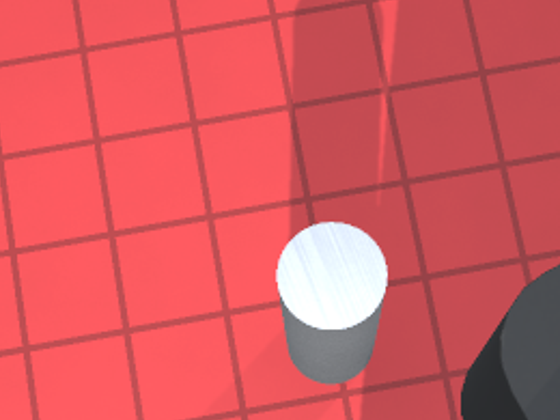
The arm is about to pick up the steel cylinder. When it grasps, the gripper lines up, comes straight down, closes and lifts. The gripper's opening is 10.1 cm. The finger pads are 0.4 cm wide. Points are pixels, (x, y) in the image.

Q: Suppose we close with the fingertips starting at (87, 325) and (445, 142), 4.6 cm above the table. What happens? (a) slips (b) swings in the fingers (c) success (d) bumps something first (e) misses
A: e
